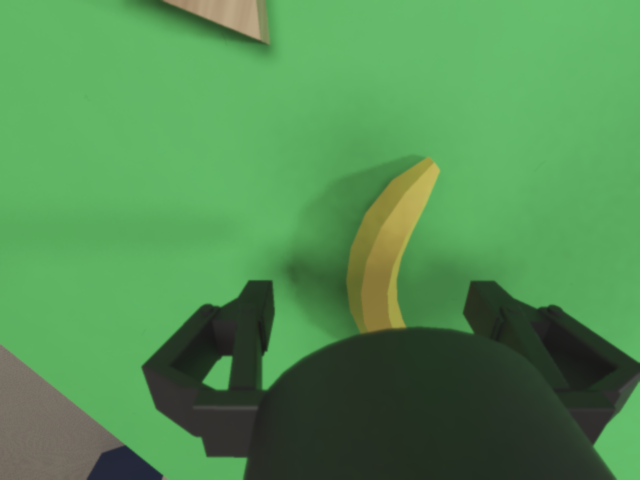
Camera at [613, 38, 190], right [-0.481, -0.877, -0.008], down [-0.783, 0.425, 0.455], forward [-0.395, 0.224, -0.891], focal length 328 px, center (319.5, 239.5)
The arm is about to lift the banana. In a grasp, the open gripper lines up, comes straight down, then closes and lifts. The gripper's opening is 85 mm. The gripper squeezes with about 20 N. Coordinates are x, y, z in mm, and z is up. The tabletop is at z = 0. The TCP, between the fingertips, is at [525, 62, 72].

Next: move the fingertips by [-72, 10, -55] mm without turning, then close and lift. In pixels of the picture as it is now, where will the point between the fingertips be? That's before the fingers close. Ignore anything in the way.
[389, 328]

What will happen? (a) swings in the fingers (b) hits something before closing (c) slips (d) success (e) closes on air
c

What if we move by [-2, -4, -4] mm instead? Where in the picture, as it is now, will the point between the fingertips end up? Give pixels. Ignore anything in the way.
[379, 292]

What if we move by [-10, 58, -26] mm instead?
[277, 321]
